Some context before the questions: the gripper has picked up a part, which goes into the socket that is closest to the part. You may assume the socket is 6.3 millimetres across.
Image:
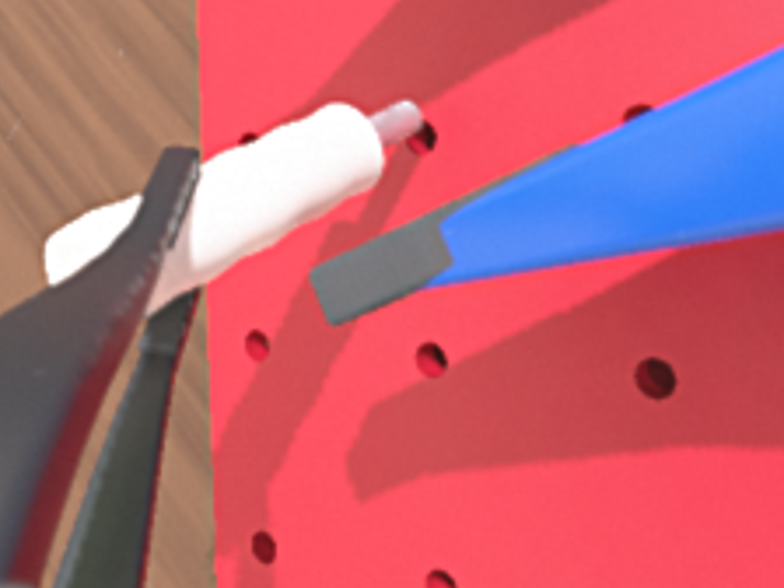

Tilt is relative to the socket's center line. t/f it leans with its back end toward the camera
false
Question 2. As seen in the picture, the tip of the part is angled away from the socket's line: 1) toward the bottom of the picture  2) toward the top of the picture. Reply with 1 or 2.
2
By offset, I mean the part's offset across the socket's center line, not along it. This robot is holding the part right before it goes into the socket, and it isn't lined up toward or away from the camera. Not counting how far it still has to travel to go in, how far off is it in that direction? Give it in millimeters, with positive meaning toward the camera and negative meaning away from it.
+1.2 mm
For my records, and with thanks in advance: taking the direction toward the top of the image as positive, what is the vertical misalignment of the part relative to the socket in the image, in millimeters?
+3.4 mm
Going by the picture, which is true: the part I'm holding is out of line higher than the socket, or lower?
higher
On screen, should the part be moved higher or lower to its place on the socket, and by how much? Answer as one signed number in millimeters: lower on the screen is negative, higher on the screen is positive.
-3.4 mm
